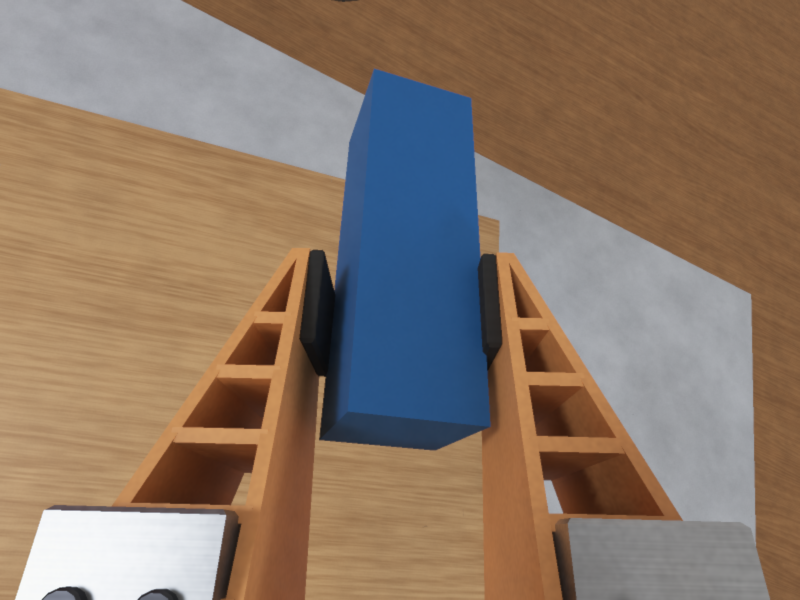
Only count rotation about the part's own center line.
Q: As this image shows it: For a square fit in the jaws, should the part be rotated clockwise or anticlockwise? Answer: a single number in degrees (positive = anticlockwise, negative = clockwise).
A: +18
